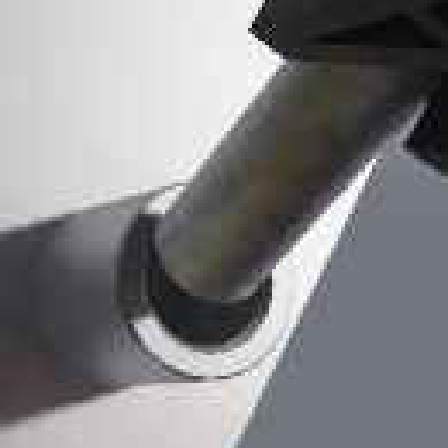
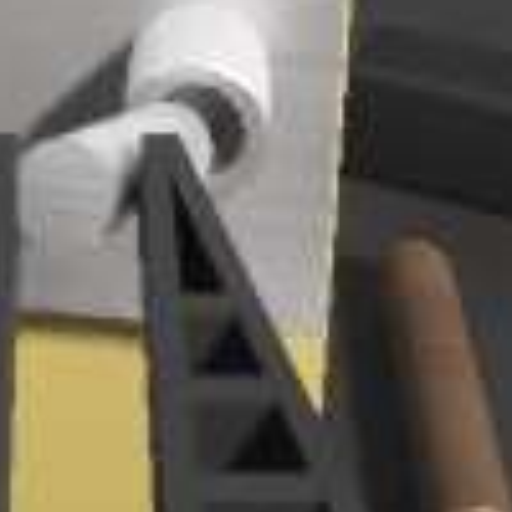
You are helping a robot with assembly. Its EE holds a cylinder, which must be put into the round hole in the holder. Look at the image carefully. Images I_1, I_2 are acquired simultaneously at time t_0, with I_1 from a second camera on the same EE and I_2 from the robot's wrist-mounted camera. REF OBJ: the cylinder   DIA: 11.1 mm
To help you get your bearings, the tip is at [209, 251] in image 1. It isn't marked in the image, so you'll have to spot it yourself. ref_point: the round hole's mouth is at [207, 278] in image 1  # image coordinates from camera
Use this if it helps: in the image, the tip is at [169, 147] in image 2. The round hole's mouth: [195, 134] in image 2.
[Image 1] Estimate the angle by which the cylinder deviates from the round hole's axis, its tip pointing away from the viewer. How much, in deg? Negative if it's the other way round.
-4

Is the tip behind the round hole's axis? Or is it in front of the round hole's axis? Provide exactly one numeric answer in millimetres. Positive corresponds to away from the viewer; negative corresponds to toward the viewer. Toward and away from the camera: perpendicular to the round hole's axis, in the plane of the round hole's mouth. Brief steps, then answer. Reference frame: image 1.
Image 1: tip at [209, 251], round hole at [207, 278]
Image 2: tip at [169, 147], round hole at [195, 134]
Let g be the gap along the axis, d the offset away from image 1's camera, and s the offset downward in image 1
s ≈ -2.6 mm
In image 1 it looks 0.6 mm out along the axis: 0.48 g + 0.88 d + 0.01 s = 0.6
In image 2 it looks 1.8 mm out along the axis: 0.45 g - 0.6 d + 0.67 s = 1.8
Solving: g = 5.1 mm, d = -2.1 mm
Answer: -2.1

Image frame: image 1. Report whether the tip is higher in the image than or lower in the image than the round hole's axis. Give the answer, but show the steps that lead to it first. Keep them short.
Tip at [209, 251], round hole at [207, 278]
Gap along the axis ≈ 5.1 mm
Pushed straight in, it lands at [184, 256]
Its miss has a component of 26.8 px toward the top of the picture
Scale that way ≈ 10.33 px/mm
Offset = 26.8 / 10.33 = 2.6 mm
Answer: Higher

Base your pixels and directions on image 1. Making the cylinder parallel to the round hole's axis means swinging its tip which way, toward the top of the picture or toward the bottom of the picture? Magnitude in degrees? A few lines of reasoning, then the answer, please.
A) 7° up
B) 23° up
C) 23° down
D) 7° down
Tip at [209, 251]
30 mm back along its center line: [357, 75]
If it were straight, that would be at [385, 215]
The difference has a component of 144.7 px toward the top of the picture
At about 12.31 px/mm, that's 144.7 / 12.31 = 11.8 mm
Its rear end leans asin(11.8 / 30) = 23° that way, so its tip points toward the bottom of the picture
Answer: B
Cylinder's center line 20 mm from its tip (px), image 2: [128, 165]
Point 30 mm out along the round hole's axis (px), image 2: [189, 258]
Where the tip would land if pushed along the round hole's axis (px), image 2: [170, 128]
